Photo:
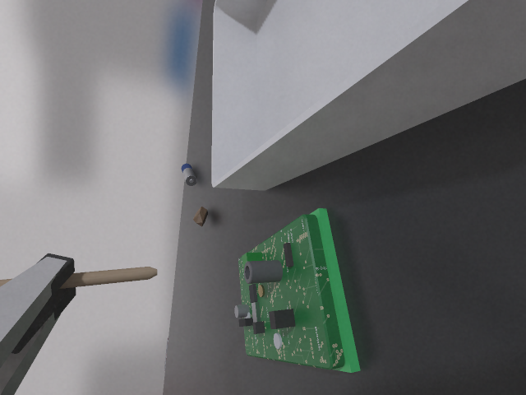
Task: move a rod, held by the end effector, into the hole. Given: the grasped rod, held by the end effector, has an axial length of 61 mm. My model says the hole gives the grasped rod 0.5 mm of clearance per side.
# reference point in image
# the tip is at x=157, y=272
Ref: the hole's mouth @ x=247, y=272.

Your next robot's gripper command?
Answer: Swing the rod's back end 3 degrees toward the top of the picture and 2 degrees to the near side, pivoting on its tip. Shift the rod 2 mm toward the bottom of the picture and 1 mm to the far side. Then push it straight in.
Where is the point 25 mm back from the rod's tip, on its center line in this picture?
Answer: x=81, y=279
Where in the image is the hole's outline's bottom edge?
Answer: x=247, y=279
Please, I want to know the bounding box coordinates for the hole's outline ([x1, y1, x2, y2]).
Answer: [245, 265, 249, 279]
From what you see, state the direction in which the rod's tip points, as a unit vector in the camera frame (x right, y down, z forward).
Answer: [0.93, -0.01, 0.37]
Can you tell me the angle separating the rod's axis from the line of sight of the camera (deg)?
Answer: 88 degrees
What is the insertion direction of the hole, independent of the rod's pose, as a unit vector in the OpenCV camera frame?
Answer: [0.92, 0.05, 0.40]
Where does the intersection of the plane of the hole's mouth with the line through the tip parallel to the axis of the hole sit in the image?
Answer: x=248, y=267
